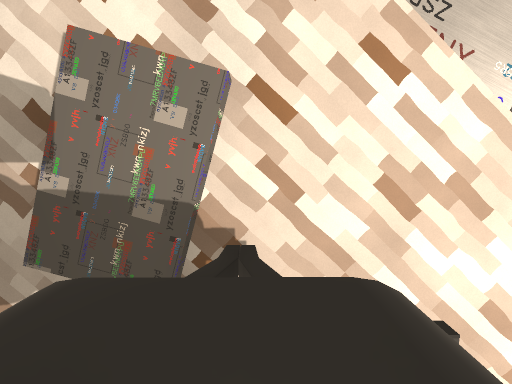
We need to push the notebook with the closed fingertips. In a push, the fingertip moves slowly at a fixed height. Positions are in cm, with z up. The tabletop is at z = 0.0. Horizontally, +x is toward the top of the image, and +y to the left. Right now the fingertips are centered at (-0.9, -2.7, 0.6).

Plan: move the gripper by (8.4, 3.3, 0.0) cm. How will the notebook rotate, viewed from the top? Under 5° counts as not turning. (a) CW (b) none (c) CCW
c
